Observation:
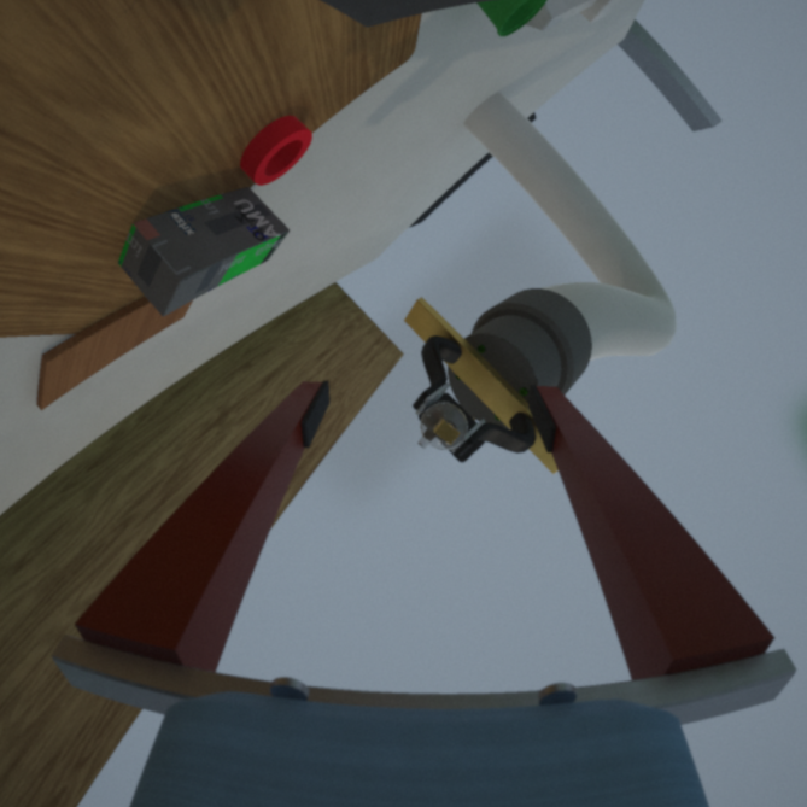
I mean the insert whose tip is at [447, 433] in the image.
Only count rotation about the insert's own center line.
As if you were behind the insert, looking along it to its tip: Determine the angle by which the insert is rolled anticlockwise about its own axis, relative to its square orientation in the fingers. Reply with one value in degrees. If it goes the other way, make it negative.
-6
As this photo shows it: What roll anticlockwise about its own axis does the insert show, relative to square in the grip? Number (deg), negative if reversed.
6
